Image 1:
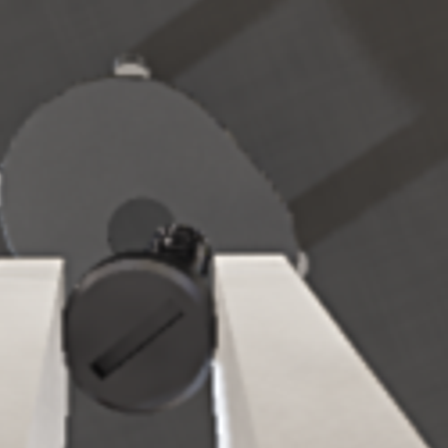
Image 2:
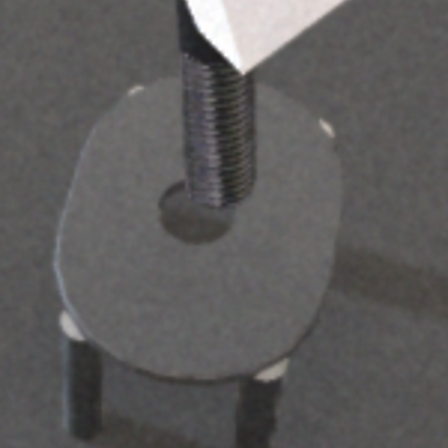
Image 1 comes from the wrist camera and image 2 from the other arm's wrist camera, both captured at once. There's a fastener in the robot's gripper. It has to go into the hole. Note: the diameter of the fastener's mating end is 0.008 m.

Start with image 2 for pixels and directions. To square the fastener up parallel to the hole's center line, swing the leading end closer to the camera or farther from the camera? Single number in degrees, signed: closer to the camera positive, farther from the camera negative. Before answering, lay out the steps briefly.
Leading end at (220, 183)
20 mm back along its center line: (217, 60)
If it were straight, that would be at (231, 74)
The difference has a component of 13.9 px farther from the camera
At about 7.78 px/mm, that's 13.9 / 7.78 = 1.8 mm
Its tail end leans asin(1.8 / 20) = 5° that way, so its leading end points closer to the camera
Answer: -5
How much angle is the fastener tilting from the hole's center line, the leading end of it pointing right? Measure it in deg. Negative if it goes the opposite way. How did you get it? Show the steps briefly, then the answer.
Leading end at (220, 183)
20 mm back along its center line: (217, 60)
If it were straight, that would be at (231, 74)
The difference has a component of 15.6 px left
At about 9.83 px/mm, that's 15.6 / 9.83 = 1.6 mm
Its tail end leans asin(1.6 / 20) = 5° that way, so its leading end points right
Answer: 5
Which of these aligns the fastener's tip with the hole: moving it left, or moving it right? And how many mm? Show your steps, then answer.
Leading end at (220, 183), hole at (196, 211)
Gap along the axis ≈ 11.9 mm
Pushed straight in, it lands at (215, 240)
Its miss has a component of 21.1 px right
Scale that way ≈ 8.63 px/mm
Offset = 21.1 / 8.63 = 2.4 mm
Answer: left, 2.4 mm
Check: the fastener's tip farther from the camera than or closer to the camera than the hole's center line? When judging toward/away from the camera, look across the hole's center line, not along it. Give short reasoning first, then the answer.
Leading end at (220, 183), hole at (196, 211)
Gap along the axis ≈ 11.9 mm
Pushed straight in, it lands at (215, 240)
Its miss has a component of 27.8 px closer to the camera
Scale that way ≈ 7.28 px/mm
Offset = 27.8 / 7.28 = 3.8 mm
Answer: closer
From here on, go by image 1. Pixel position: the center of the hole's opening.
(142, 232)
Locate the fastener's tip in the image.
(179, 254)
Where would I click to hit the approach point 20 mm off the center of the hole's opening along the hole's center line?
(143, 261)
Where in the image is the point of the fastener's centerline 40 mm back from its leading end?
(142, 328)
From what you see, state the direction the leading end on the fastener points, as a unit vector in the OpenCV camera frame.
[0.12, -0.24, 0.96]
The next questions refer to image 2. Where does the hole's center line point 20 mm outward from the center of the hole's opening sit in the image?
(204, 110)
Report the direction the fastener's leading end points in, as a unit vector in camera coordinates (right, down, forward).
[0.07, 0.68, 0.73]
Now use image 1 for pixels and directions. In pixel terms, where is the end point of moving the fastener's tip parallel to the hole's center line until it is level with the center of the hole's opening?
(177, 237)
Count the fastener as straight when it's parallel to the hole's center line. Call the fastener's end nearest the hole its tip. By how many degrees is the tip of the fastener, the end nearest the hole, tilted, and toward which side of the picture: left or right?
7° to the right
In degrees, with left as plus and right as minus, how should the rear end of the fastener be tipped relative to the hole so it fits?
-7°
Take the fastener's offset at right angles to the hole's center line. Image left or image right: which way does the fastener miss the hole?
Image right
